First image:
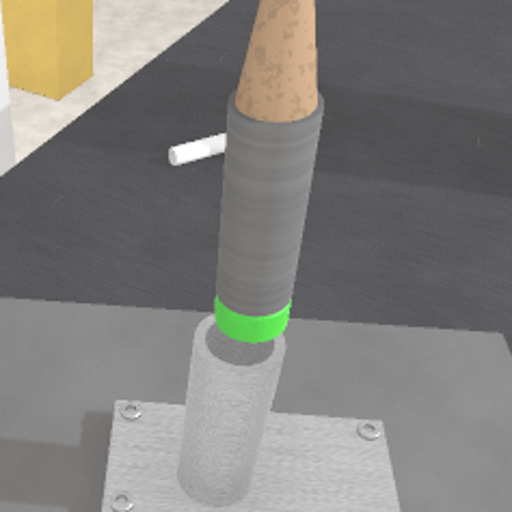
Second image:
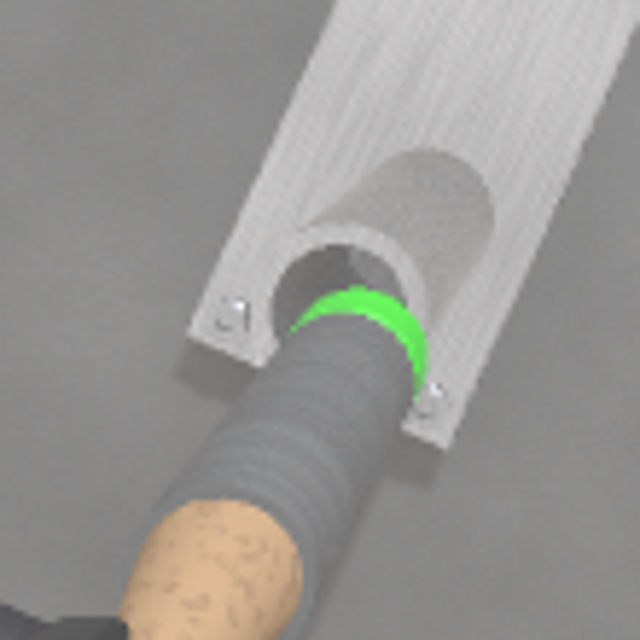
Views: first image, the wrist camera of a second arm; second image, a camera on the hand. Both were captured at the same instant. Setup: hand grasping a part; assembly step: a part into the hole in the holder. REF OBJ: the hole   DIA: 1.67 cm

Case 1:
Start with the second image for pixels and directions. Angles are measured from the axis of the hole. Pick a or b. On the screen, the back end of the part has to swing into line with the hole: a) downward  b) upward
b

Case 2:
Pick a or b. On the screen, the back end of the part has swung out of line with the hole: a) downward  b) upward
a

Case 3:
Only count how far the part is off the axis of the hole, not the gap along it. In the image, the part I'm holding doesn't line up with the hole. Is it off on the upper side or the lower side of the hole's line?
lower
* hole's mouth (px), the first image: (239, 340)
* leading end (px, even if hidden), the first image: (250, 319)
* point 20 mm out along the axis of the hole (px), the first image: (251, 277)
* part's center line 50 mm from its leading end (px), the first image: (274, 116)
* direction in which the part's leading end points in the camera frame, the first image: [0.06, 0.68, 0.73]
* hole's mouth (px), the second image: (338, 312)
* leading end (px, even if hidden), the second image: (360, 354)
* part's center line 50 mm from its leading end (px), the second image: (228, 563)
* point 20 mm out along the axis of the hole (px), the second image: (295, 359)
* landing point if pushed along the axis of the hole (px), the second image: (382, 325)
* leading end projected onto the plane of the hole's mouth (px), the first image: (242, 357)

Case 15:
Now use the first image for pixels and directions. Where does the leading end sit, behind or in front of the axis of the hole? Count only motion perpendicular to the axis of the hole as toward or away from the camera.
in front
